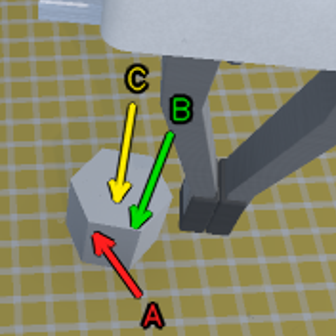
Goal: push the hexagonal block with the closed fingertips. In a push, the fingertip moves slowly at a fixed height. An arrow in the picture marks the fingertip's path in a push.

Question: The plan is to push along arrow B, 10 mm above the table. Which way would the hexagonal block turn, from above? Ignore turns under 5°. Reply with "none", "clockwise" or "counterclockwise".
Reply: clockwise
